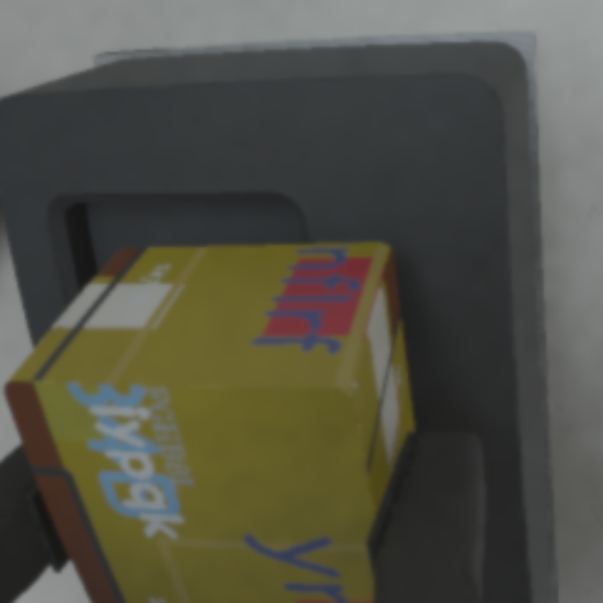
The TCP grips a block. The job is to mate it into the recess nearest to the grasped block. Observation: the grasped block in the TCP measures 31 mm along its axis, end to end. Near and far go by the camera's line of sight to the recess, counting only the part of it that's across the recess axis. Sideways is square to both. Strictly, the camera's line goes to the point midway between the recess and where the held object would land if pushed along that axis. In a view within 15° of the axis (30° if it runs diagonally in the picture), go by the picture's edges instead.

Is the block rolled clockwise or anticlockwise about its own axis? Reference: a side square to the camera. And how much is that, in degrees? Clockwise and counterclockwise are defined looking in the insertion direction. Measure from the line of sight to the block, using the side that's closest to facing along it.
Anticlockwise, 27°
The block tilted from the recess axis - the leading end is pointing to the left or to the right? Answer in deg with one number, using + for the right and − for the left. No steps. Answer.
-8
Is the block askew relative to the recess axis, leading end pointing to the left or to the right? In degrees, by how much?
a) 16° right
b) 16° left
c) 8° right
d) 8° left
d
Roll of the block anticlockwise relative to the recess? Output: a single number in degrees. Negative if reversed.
-1
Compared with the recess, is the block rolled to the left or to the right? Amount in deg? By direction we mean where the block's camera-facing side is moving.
Right, 1°
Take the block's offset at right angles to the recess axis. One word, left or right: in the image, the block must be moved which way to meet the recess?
left
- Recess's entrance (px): (193,367)
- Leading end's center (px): (276,406)
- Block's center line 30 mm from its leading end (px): (220,564)
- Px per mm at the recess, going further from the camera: 5.2
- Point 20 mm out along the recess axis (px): (131,438)
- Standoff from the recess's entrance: 7.2 mm
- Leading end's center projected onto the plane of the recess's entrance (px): (293,380)
